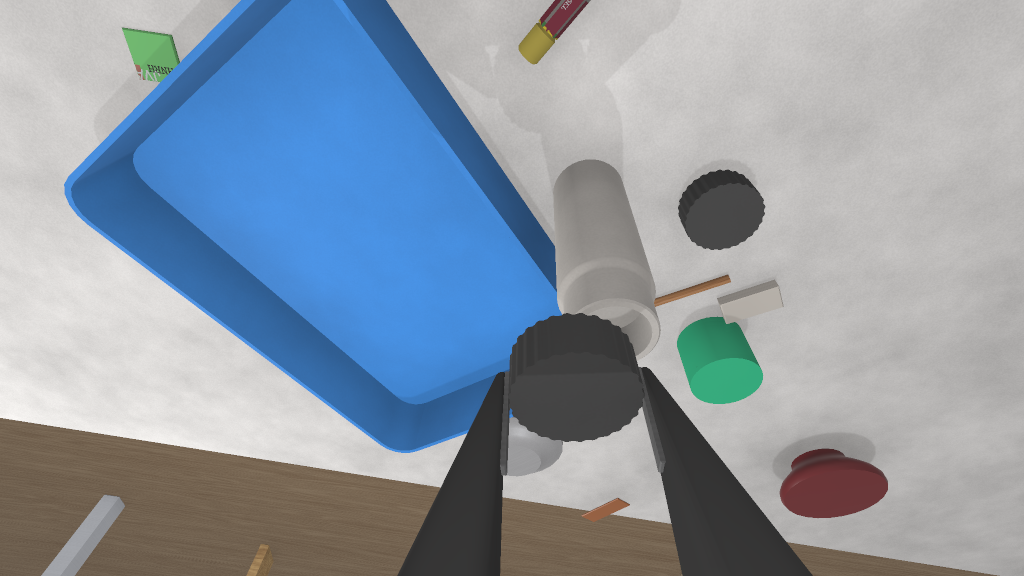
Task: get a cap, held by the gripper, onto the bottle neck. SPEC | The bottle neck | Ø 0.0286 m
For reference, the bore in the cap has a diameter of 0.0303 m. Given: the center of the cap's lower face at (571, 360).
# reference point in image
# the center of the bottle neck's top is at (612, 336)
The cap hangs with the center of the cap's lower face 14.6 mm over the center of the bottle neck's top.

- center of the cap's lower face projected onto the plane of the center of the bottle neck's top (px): (569, 324)
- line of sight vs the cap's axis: 45 deg
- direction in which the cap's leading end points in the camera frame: [0.03, -0.59, 0.81]

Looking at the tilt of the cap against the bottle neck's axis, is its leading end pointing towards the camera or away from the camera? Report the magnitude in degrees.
away, 1 deg

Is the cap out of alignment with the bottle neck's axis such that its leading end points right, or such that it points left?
left

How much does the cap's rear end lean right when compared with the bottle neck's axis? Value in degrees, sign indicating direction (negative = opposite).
+2

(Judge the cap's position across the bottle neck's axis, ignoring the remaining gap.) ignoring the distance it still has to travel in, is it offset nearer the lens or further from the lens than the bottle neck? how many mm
nearer the lens, 6 mm

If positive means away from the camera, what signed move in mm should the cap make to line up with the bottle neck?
+6 mm
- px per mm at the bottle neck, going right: 3.4
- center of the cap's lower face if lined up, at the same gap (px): (618, 372)
